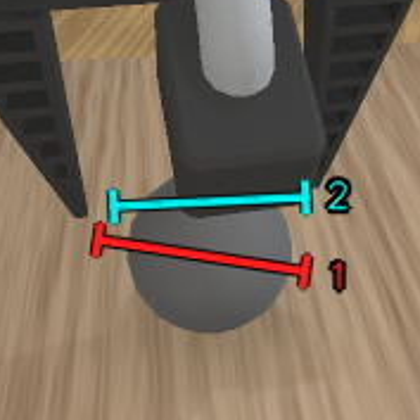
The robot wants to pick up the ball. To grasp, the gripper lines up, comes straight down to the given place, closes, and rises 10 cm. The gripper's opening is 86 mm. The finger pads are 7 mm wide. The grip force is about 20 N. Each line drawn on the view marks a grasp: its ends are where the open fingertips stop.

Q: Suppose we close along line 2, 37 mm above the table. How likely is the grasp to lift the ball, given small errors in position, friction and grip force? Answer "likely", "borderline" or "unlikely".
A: unlikely
